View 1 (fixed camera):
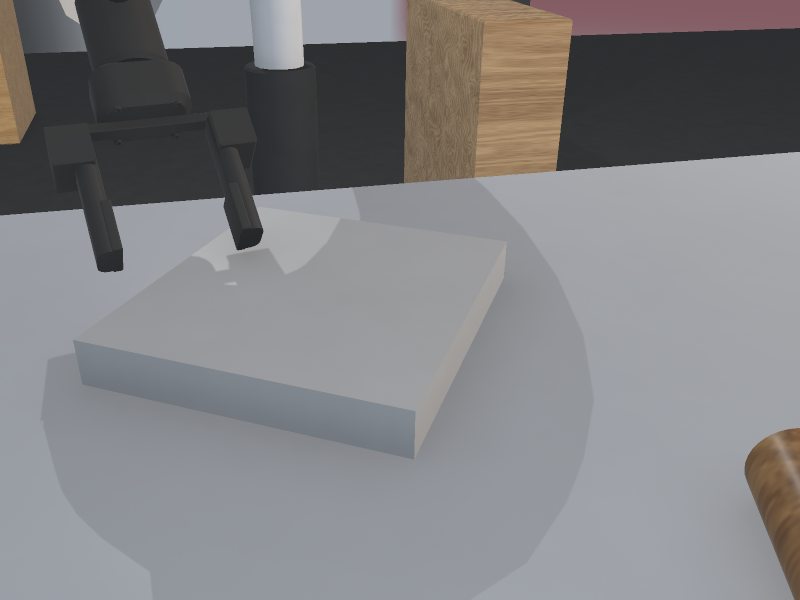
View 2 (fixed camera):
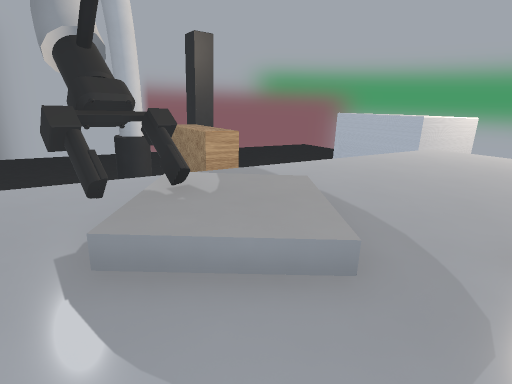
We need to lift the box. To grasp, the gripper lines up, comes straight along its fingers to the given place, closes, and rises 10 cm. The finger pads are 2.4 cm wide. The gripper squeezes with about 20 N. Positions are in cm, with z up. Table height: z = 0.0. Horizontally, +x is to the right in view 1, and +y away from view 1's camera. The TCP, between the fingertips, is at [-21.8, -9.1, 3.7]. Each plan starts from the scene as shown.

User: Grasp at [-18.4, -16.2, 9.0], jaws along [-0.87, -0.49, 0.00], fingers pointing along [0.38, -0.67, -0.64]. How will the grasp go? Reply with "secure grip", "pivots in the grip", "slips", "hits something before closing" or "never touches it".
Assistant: never touches it

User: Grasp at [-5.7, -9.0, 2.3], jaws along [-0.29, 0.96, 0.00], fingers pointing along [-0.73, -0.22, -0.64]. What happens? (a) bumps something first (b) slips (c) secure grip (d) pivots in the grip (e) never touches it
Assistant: a

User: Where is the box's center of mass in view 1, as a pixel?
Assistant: [319, 304]
